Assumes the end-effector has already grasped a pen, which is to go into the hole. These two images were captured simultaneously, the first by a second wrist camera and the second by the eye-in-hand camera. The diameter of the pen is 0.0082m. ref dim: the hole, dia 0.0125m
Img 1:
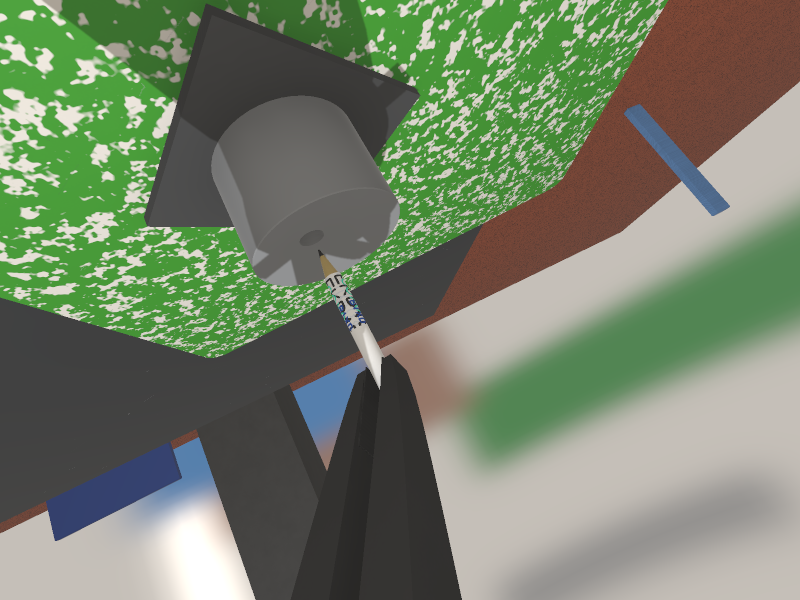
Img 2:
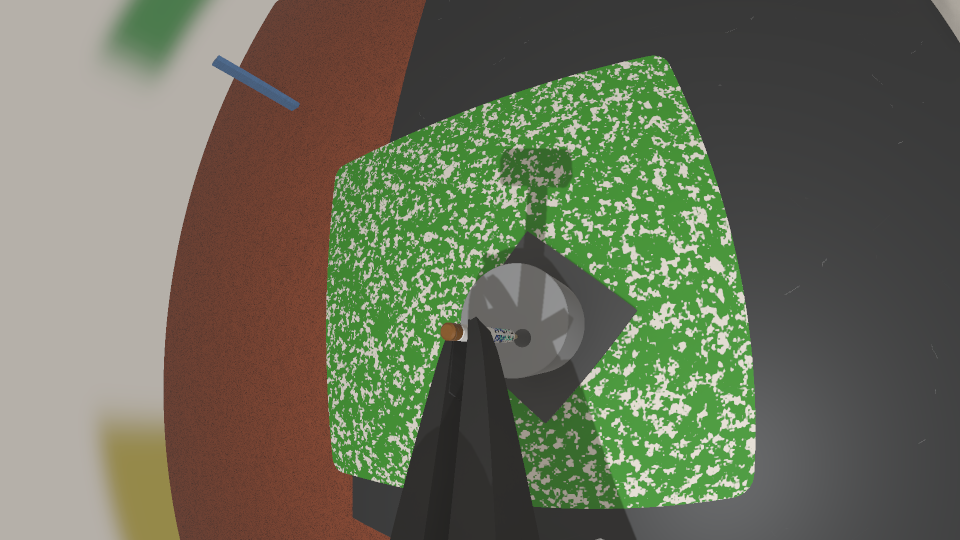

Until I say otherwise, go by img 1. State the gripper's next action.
It's lined up and straight, so slide it straight in.
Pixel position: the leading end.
[318, 250]
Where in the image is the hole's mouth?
[311, 238]
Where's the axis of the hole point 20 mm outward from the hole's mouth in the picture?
[329, 272]
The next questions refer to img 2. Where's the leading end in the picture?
[518, 336]
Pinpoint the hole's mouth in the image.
[522, 338]
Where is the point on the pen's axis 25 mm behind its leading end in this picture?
[502, 335]
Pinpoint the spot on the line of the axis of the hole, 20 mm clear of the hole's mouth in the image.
[510, 337]
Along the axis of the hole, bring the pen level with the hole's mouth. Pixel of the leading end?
[521, 337]
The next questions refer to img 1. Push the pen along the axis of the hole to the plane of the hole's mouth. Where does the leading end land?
[312, 238]
